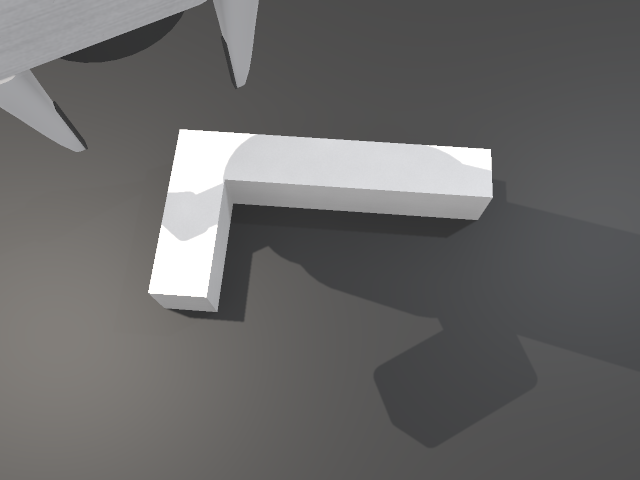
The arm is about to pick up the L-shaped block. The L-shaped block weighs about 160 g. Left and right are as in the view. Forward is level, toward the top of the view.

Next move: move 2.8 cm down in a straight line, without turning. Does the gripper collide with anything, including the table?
No.
